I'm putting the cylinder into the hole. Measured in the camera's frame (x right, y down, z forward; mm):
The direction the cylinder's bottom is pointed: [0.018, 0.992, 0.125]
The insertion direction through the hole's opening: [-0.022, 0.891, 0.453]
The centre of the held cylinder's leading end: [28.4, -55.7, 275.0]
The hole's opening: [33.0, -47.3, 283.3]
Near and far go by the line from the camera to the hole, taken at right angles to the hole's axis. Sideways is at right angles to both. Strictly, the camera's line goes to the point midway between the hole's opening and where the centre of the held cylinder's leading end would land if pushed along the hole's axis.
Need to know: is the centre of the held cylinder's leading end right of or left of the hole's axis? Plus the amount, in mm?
left, 4.4 mm
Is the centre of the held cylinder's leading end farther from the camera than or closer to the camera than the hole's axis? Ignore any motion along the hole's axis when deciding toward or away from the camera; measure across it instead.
closer
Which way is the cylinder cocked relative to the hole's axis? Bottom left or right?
right
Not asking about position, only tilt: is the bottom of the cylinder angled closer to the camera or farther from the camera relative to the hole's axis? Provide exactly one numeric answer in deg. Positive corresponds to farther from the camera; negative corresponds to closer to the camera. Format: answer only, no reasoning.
-19
